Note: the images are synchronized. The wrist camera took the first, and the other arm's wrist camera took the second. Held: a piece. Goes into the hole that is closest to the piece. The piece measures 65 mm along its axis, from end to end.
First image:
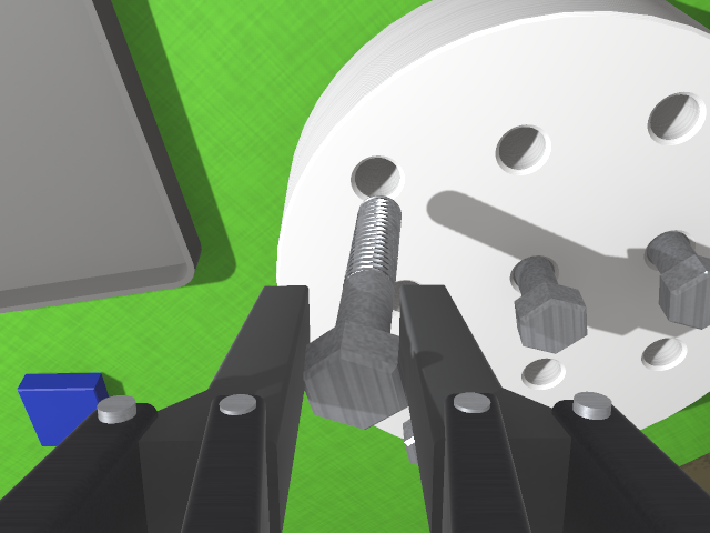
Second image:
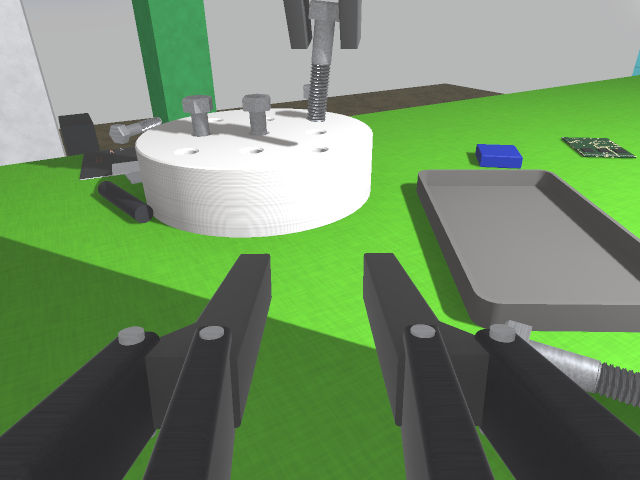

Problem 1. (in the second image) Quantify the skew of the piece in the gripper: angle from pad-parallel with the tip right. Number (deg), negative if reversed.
-6

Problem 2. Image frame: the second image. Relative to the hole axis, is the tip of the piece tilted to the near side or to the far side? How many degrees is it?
1° to the far side

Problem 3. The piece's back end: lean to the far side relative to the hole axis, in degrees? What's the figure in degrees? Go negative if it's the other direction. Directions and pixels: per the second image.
-1

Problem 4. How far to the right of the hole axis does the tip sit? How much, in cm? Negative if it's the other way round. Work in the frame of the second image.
0.00

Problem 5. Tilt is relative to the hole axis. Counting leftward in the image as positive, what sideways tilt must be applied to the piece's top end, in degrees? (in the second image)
6°

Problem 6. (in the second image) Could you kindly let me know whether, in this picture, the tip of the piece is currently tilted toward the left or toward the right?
The tip is tilted toward the left.

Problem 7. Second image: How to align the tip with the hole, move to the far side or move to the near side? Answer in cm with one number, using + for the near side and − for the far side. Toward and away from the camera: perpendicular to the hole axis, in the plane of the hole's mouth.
0.01

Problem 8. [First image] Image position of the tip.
(379, 213)

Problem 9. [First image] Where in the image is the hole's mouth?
(377, 180)

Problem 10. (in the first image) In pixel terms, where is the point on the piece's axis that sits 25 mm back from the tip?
(371, 268)

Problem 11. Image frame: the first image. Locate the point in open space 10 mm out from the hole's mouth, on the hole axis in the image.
(378, 197)

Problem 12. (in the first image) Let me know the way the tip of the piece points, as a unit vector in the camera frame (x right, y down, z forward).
[0.10, -0.58, 0.81]

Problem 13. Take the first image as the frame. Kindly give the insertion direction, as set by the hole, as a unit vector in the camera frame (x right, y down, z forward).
[-0.01, -0.58, 0.82]

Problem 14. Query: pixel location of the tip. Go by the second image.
(315, 119)

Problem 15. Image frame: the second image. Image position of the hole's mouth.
(316, 149)

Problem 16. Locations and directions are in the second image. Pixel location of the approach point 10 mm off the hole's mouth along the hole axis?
(316, 133)

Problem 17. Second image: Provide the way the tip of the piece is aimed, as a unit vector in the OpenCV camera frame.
[-0.10, 0.87, 0.48]

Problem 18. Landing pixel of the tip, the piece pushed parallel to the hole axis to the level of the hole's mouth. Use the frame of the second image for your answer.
(316, 149)

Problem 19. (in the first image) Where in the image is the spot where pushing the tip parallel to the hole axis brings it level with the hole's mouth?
(377, 180)

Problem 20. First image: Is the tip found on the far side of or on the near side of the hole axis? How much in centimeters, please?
0.01 cm to the far side
